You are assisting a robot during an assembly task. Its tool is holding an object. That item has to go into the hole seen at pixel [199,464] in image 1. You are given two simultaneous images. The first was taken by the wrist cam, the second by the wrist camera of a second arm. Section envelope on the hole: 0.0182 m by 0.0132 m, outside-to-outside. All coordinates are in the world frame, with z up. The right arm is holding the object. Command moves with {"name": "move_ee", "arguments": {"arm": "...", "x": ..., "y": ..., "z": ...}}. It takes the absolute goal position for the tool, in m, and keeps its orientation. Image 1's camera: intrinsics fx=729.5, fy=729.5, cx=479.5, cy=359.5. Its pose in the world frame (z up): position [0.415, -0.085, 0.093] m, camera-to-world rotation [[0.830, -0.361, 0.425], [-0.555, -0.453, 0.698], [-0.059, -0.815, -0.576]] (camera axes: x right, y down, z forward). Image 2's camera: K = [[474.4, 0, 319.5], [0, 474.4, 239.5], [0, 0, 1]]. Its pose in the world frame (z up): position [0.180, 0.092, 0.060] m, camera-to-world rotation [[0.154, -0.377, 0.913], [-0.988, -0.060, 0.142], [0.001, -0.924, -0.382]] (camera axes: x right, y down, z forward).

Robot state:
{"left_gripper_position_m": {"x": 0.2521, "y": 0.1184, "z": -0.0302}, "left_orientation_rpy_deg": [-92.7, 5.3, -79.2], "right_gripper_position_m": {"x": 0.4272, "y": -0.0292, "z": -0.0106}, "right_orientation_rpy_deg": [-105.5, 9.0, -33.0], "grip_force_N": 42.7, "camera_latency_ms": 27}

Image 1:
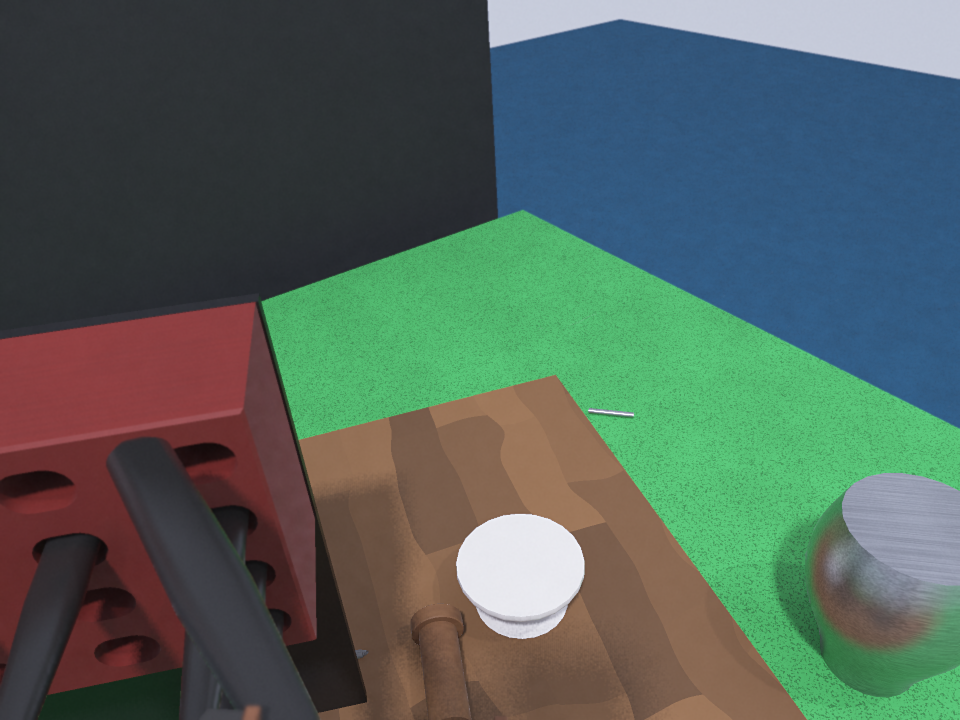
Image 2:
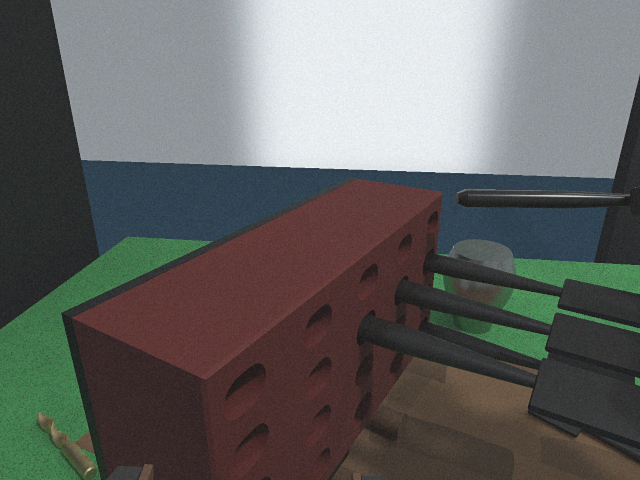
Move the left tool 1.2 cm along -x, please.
{"name": "move_ee", "arguments": {"arm": "left", "x": 0.2401, "y": 0.1184, "z": -0.0302}}
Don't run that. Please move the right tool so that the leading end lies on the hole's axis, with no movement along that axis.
{"name": "move_ee", "arguments": {"arm": "right", "x": 0.4339, "y": -0.0320, "z": -0.0296}}
